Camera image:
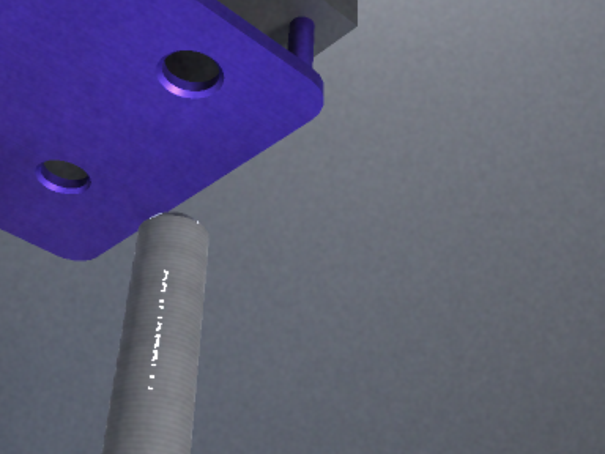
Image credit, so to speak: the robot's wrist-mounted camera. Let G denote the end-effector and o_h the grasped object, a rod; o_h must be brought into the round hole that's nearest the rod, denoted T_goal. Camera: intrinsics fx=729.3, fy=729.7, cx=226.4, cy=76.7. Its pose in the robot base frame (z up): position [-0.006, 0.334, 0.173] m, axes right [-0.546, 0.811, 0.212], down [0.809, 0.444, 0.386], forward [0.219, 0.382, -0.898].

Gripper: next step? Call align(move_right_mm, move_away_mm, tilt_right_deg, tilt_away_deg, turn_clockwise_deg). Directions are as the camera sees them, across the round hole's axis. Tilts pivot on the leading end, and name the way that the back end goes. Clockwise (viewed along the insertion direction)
align(-2.2, 4.1, -3, 0, 0)
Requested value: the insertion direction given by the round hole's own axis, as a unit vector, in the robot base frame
[-0.49, 0.04, -0.87]
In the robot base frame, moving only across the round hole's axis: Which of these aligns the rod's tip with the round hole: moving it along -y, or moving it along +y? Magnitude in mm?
0.2 mm -y
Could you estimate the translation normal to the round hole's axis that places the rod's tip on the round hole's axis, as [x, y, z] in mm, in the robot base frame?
[4.0, -0.2, -2.3]
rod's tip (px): (174, 225)
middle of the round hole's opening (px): (190, 75)
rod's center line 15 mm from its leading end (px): (162, 326)
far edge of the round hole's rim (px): (186, 94)
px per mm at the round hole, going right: 5.7
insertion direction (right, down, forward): [0.11, -0.72, 0.69]
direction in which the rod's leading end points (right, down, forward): [0.06, -0.72, 0.69]
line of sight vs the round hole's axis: 46.8°
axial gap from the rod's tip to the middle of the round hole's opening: 33.0 mm
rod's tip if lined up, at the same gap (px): (156, 236)
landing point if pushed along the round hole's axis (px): (205, 61)
